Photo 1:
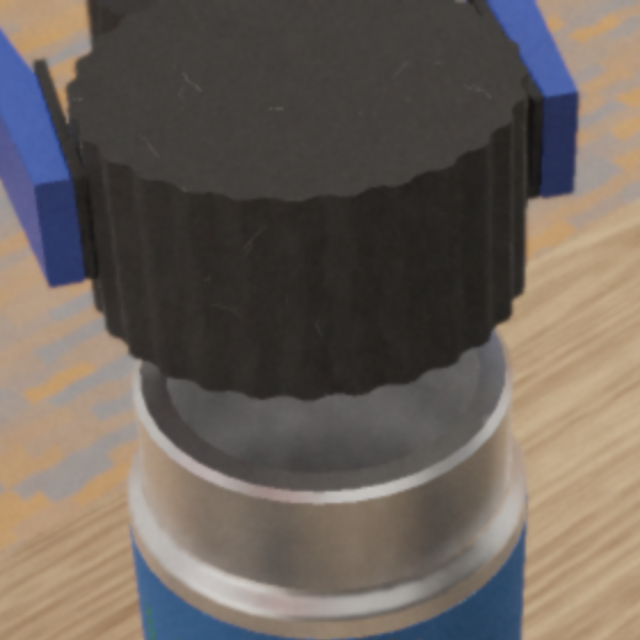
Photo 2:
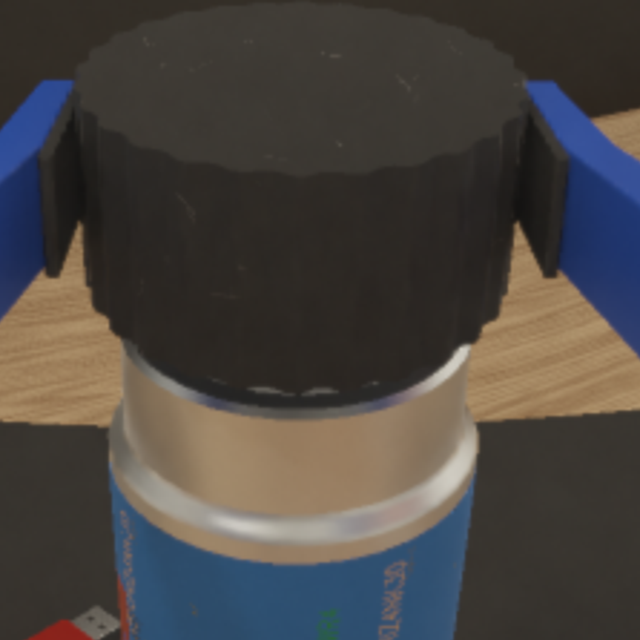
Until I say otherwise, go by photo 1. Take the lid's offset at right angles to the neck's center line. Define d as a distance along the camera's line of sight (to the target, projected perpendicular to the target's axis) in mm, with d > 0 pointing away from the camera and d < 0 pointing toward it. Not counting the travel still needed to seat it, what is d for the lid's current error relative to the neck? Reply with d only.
6

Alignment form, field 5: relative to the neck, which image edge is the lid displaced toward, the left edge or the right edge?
Left edge

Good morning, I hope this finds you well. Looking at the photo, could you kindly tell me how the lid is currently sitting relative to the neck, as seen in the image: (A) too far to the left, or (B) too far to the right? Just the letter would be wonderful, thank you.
A

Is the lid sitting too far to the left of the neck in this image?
Yes

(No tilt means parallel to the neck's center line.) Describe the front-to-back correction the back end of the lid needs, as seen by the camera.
Leaning toward the camera

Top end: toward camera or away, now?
away

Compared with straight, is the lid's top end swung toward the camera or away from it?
The top end is swung away from the camera.
